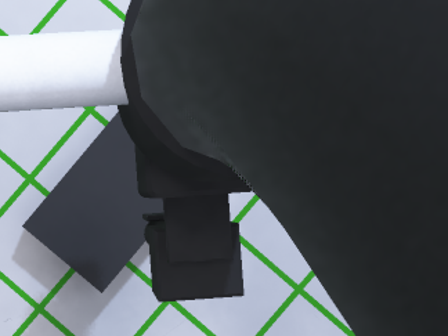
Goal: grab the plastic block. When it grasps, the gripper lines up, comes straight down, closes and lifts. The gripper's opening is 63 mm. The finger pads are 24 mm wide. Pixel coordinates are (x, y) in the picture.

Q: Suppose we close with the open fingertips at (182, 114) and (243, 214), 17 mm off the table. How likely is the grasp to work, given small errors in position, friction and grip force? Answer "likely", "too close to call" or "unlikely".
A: unlikely
